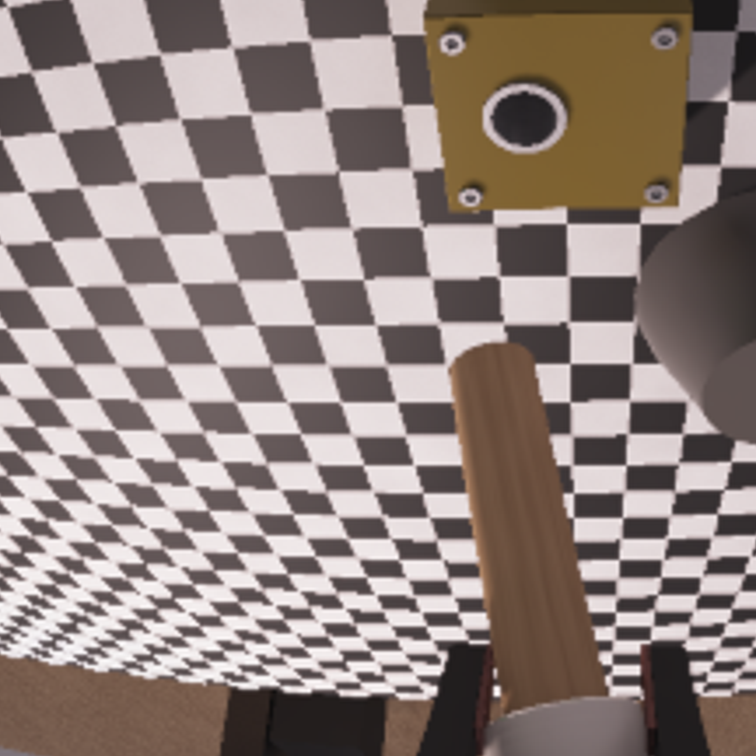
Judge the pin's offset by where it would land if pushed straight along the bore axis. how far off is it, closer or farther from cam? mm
farther, 2.4 mm
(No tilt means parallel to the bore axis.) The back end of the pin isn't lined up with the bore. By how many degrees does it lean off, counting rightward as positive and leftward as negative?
+11°
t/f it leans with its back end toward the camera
false
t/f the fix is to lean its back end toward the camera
true
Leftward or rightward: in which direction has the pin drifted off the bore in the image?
Leftward
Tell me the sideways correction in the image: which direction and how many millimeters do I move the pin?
Right, 2.6 mm
